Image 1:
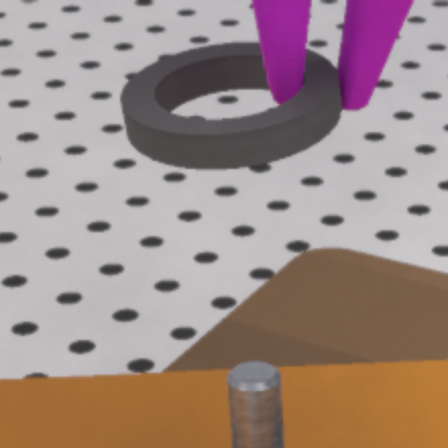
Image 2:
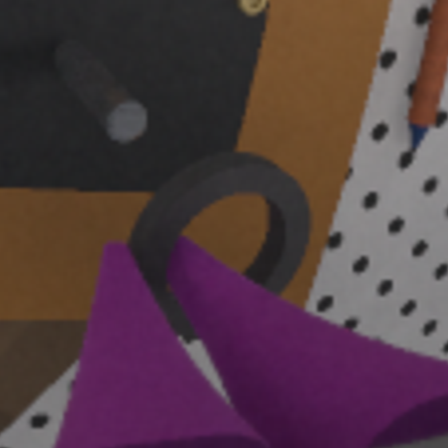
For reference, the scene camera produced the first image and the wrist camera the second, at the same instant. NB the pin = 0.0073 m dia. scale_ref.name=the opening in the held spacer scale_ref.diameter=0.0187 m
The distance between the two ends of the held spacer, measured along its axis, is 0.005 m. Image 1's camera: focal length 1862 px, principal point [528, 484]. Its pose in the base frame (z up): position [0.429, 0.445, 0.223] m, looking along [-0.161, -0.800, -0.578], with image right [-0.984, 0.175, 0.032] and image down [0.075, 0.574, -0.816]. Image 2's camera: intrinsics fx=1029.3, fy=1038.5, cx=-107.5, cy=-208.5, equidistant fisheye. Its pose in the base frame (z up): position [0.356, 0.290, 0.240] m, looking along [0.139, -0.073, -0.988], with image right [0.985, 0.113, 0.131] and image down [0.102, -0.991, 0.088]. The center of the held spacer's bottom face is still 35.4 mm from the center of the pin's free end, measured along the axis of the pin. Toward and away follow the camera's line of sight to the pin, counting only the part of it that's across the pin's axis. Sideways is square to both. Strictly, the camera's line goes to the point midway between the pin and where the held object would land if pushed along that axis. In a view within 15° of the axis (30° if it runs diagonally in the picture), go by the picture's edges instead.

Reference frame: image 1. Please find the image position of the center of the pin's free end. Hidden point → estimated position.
[253, 372]
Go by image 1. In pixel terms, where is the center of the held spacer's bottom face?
[235, 121]
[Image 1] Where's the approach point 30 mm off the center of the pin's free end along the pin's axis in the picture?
[241, 170]
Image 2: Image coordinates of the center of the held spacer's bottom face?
[211, 238]
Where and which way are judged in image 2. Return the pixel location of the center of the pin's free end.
[128, 123]
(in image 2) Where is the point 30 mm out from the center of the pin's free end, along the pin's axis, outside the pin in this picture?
[199, 202]
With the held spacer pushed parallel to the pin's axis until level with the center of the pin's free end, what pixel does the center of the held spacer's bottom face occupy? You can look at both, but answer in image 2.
[127, 140]
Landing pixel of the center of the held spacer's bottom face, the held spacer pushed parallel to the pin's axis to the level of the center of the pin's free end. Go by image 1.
[250, 360]
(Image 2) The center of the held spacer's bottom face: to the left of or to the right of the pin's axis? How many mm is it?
2 mm left
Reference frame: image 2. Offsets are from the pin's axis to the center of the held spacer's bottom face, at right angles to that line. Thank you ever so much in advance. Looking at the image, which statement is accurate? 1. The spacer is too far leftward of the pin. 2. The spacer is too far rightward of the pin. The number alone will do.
1
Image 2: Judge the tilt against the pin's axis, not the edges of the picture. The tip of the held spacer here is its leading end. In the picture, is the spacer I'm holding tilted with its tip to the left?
Yes
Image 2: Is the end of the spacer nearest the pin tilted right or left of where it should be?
left
